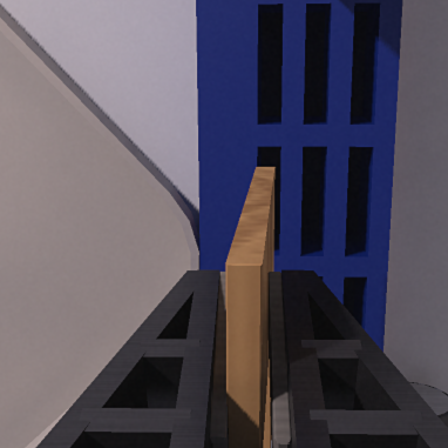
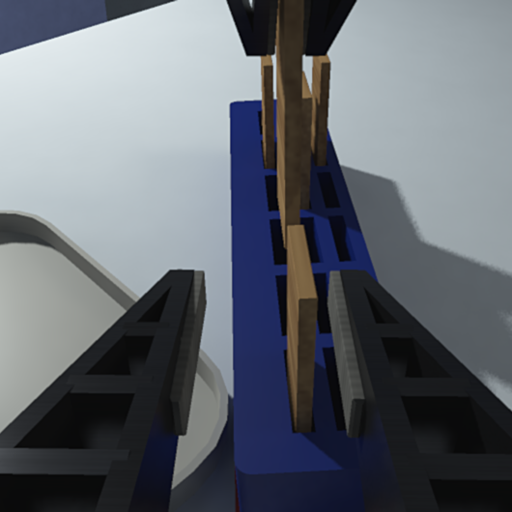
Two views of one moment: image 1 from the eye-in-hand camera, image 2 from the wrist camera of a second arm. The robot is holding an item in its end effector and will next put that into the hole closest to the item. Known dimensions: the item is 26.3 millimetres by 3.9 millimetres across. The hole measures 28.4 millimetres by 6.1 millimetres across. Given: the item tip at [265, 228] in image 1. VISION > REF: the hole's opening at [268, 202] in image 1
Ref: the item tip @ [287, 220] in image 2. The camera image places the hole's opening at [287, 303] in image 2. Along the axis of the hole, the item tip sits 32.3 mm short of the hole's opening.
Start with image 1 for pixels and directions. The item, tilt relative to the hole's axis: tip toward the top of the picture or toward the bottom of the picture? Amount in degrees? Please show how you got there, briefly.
Tip at [265, 228]
50 mm back along its center line: [254, 302]
If it were straight, that would be at [254, 303]
The difference has a component of 1.1 px toward the top of the picture
At about 6.5 px/mm, that's 1.1 / 6.5 = 0.2 mm
Its rear end leans asin(0.2 / 50) = 0° that way
=> 0 degrees

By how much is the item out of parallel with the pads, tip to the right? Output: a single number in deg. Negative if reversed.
3

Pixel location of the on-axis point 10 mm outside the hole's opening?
[267, 209]

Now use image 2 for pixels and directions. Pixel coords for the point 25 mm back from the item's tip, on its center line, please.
[287, 141]

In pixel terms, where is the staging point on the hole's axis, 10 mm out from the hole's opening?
[287, 280]

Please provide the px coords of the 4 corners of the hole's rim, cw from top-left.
[275, 275], [292, 274], [301, 335], [281, 336]

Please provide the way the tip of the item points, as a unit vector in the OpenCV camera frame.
[0.04, 0.78, 0.63]

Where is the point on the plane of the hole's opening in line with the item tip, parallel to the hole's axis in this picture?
[287, 302]

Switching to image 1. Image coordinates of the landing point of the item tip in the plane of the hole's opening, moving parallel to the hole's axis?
[268, 200]
